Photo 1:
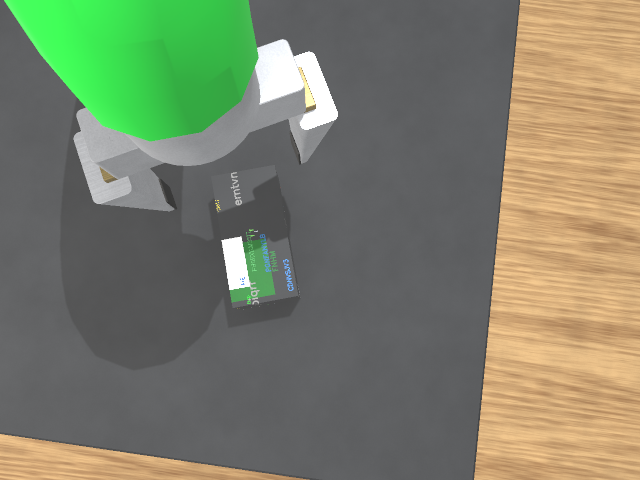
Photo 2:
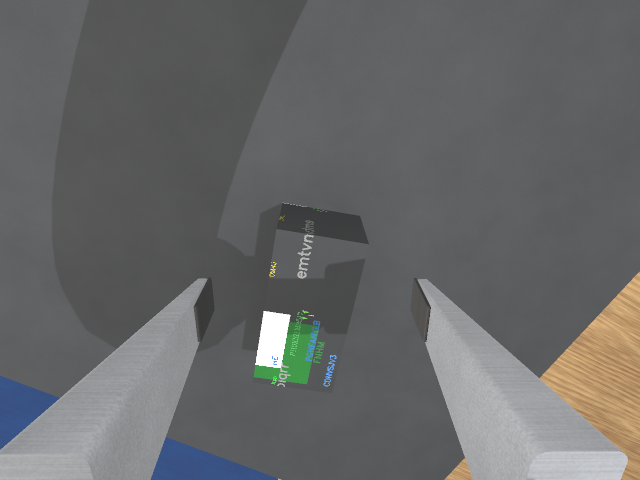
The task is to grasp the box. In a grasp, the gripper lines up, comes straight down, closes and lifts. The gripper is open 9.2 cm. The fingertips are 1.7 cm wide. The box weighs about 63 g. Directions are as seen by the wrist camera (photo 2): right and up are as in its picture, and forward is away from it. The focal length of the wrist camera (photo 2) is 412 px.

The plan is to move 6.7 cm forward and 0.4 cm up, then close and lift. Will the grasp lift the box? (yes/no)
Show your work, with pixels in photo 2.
Open fingertips: [241, 272] and [388, 272]
Their height above the table: 2.1 cm
Way in: clear.
The fingers overlap it by 2.6 cm from their tips.
Width at the pads: 5.4 cm
Once gripped, the pads press on it about 10° from head-on.
Weight: about 63 g
Center of mass: [307, 297], 1.7 cm horizontally from the middle of where it's gripped
The pads can hold that.
Answer: yes

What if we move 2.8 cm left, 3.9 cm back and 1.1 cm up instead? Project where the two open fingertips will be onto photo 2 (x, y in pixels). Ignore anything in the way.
[110, 278] and [360, 278]

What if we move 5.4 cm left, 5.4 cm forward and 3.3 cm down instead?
[146, 336] and [301, 336]

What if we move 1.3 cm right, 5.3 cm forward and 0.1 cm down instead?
[258, 283] and [413, 284]

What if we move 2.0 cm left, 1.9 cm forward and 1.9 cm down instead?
[184, 326] and [364, 326]

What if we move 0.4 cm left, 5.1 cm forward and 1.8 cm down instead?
[228, 313] and [385, 313]

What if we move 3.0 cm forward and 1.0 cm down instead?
[228, 304] and [399, 304]

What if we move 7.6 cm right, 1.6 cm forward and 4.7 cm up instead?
[373, 196] and [555, 197]

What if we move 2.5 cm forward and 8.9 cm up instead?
[225, 116] and [401, 118]
